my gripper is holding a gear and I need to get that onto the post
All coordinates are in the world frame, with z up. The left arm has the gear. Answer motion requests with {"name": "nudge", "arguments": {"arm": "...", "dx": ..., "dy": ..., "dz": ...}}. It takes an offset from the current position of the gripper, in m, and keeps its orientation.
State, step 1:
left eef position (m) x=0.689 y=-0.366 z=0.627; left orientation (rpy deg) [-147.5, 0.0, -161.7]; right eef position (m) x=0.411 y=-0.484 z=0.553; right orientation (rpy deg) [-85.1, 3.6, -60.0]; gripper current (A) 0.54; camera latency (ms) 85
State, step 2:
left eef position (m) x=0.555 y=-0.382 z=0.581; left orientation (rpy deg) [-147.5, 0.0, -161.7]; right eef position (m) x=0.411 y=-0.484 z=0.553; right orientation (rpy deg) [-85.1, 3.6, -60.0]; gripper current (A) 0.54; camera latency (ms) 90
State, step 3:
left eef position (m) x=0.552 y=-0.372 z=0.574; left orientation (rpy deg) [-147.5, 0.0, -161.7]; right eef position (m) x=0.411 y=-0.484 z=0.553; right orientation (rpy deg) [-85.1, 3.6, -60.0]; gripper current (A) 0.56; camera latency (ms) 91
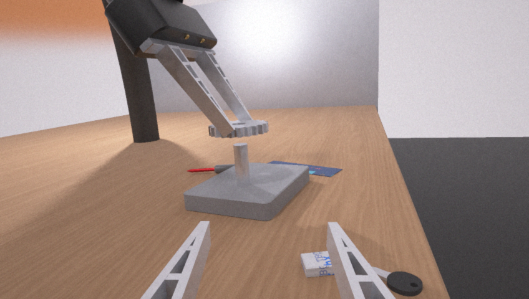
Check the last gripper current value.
0.56 A
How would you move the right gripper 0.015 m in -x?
{"name": "nudge", "arguments": {"arm": "right", "dx": -0.015, "dy": 0.000, "dz": 0.000}}
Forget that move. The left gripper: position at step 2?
x=0.555 y=-0.382 z=0.581
